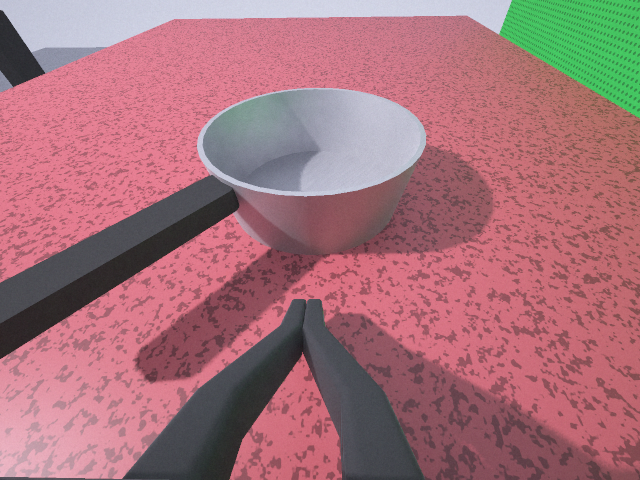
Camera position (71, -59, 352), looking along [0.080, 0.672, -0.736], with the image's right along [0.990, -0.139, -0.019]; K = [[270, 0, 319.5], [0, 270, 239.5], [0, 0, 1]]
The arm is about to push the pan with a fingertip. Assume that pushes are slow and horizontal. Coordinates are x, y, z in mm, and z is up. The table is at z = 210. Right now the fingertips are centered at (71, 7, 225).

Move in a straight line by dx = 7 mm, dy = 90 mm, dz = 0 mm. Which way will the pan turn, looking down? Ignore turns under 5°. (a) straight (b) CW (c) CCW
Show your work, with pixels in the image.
The push goes from (306, 313) to (303, 201).
In the image, it goes mostly up.
The center of mass is at (307, 176). Projected to the push's height, it's at (307, 183).
The push's line passes through the center of mass.
Pushing up, through the center of mass, slides it with almost no turn.
Answer: a
